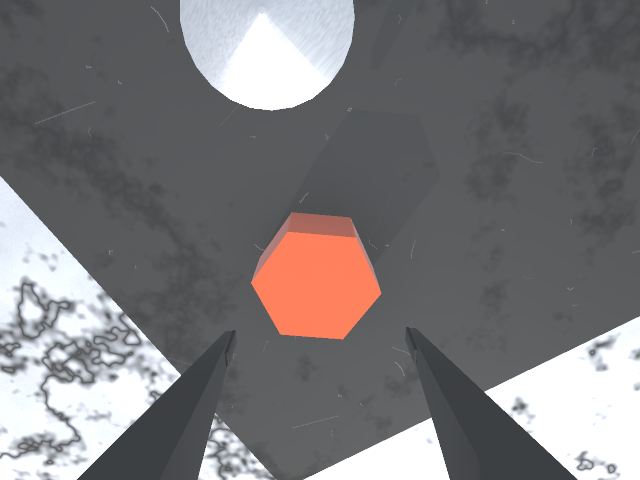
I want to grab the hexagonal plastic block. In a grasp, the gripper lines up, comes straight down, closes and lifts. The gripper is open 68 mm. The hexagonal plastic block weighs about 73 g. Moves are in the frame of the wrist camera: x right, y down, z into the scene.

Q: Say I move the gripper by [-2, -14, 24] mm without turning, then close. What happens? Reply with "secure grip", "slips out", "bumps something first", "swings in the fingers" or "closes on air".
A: closes on air

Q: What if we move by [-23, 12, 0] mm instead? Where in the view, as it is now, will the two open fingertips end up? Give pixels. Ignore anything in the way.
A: [178, 366] and [347, 363]

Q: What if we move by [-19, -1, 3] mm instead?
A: [191, 331] and [357, 329]
